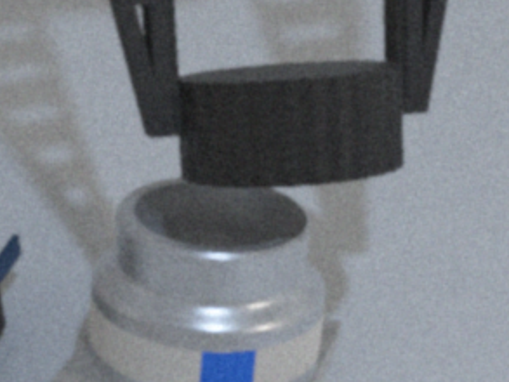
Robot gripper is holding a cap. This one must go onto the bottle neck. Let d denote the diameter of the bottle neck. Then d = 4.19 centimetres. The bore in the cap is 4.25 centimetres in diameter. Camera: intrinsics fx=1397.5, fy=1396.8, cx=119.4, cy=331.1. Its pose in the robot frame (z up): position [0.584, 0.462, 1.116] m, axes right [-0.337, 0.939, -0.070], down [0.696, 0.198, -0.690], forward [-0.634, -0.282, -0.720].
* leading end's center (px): (291, 170)
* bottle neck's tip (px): (213, 212)
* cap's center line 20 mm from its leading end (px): (287, 74)
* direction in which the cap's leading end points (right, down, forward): [0.07, 0.97, 0.25]
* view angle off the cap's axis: 82 degrees
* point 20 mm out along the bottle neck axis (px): (220, 124)
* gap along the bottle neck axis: 10.7 mm
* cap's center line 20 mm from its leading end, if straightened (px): (300, 78)
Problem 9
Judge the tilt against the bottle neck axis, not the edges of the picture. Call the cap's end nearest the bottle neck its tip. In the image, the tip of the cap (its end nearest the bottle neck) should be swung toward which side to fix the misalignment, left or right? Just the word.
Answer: left
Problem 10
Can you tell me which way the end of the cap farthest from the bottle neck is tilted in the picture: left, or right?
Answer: Left
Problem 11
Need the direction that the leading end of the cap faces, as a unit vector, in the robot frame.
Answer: [0.49, 0.19, -0.85]
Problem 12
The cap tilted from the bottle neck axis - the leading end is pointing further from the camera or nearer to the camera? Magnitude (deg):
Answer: nearer, 14 degrees
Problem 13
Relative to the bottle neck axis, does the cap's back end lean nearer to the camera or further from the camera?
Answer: further
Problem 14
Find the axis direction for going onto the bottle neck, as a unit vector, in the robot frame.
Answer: [0.31, 0.00, -0.95]
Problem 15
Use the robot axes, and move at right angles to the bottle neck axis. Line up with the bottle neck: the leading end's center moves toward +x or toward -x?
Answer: +x
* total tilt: 16 degrees
